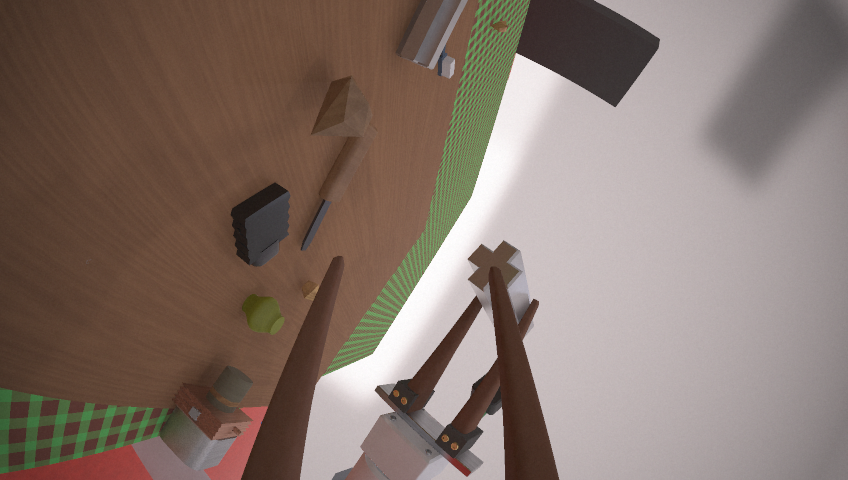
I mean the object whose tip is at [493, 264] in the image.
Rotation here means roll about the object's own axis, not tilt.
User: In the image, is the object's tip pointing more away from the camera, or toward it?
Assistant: Toward
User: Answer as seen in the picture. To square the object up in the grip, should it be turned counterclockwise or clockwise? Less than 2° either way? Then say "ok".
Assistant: Counterclockwise
